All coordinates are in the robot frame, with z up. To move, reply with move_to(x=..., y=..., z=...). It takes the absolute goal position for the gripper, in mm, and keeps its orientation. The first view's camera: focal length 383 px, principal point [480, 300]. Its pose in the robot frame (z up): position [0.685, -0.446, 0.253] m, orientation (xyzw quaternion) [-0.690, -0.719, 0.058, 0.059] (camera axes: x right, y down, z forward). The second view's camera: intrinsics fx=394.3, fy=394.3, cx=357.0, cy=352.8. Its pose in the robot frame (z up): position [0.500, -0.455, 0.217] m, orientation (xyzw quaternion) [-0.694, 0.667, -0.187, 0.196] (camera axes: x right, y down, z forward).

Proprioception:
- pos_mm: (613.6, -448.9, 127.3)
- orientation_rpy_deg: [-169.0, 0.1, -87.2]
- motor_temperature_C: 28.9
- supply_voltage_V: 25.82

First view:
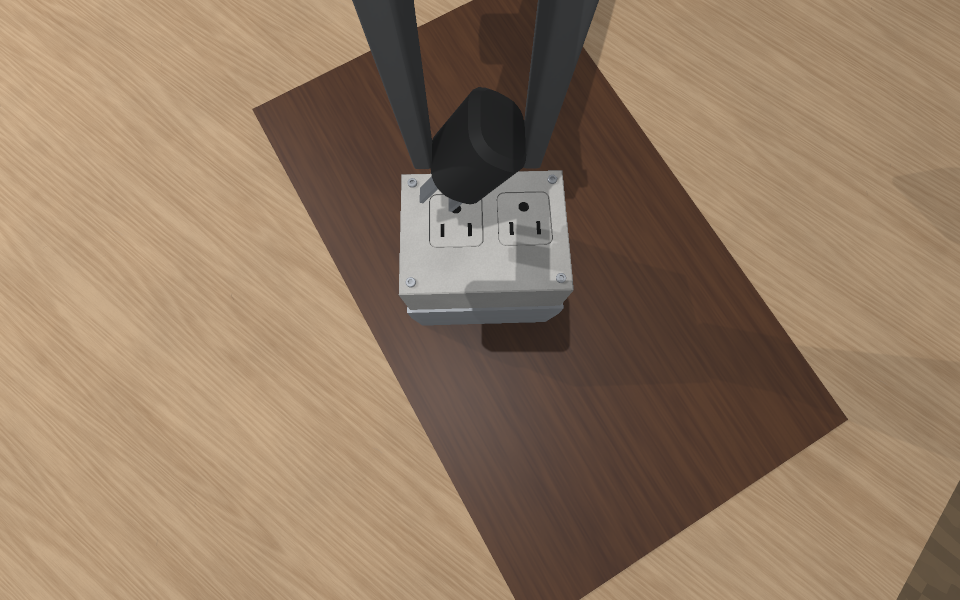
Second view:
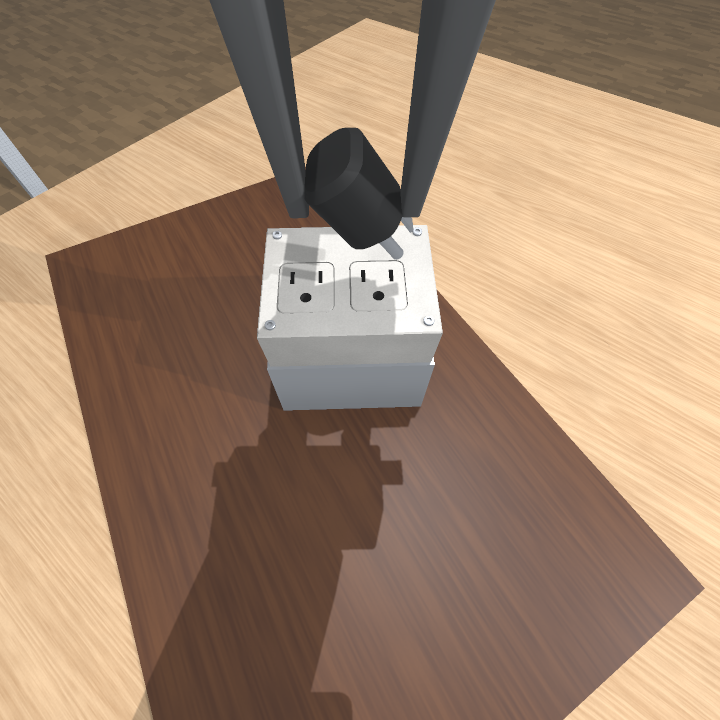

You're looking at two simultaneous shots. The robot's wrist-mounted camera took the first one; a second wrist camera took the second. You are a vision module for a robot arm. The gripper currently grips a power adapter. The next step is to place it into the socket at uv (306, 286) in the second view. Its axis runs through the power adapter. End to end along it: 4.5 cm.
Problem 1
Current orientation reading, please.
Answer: [-169.0, 0.1, -87.2]
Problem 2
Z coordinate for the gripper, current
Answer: 127.3 mm
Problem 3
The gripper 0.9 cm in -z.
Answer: move_to(x=613.6, y=-448.9, z=118.3)
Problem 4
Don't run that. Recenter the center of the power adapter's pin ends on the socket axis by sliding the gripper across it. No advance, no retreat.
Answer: move_to(x=611.1, y=-410.2, z=127.3)
